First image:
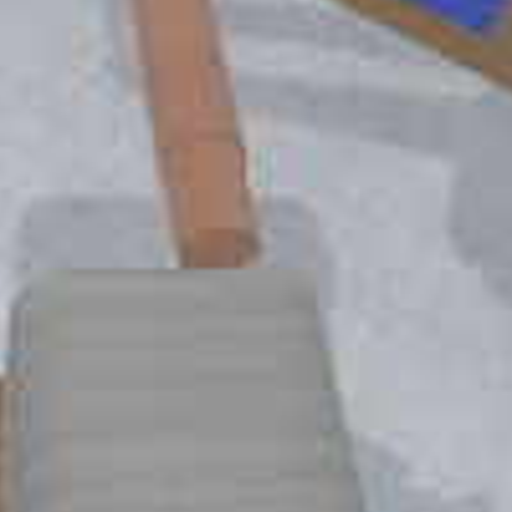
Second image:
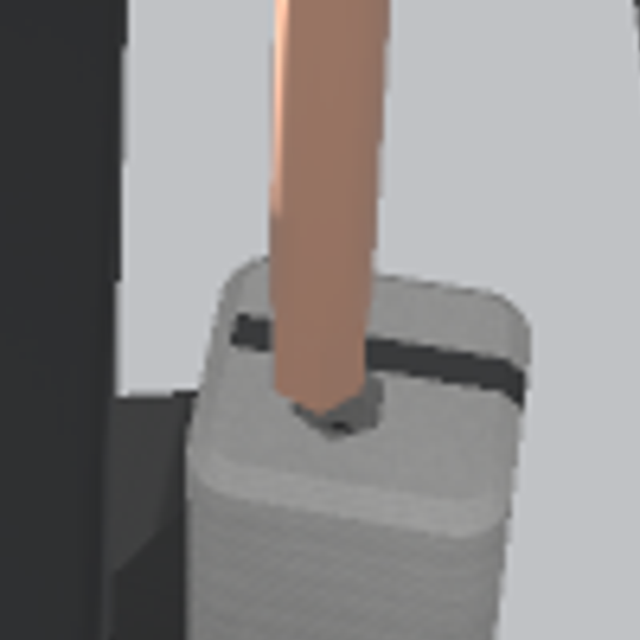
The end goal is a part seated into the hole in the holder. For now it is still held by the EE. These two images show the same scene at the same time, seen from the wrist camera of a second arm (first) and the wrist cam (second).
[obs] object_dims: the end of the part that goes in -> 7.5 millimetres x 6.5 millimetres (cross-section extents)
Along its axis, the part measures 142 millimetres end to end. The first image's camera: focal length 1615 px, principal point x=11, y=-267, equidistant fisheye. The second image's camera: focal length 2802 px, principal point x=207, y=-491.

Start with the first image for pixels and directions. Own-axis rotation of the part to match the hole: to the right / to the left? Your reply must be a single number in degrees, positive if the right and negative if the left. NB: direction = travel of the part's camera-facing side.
-11
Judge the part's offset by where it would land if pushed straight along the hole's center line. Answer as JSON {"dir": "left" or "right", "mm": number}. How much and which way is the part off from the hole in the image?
{"dir": "right", "mm": 4}
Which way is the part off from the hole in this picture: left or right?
right
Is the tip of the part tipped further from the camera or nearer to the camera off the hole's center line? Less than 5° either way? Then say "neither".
neither
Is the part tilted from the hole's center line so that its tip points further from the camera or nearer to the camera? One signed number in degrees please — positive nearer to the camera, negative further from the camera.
0
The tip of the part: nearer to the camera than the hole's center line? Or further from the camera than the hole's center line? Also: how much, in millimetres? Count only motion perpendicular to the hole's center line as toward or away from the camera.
0 mm
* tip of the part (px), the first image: x=219, y=251
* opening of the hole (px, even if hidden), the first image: x=180, y=346
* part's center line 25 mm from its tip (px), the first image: x=180, y=48
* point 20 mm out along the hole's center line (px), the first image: x=151, y=164
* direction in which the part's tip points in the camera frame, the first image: [0.04, 0.49, -0.87]
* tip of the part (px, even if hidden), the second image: x=317, y=373
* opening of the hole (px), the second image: x=338, y=397
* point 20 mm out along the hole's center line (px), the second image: x=347, y=236
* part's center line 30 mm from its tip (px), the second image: x=328, y=111
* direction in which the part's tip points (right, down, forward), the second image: [0.00, 0.78, 0.63]
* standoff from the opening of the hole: 9 mm
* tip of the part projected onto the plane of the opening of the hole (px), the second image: x=314, y=440
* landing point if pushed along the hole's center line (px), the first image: x=235, y=335
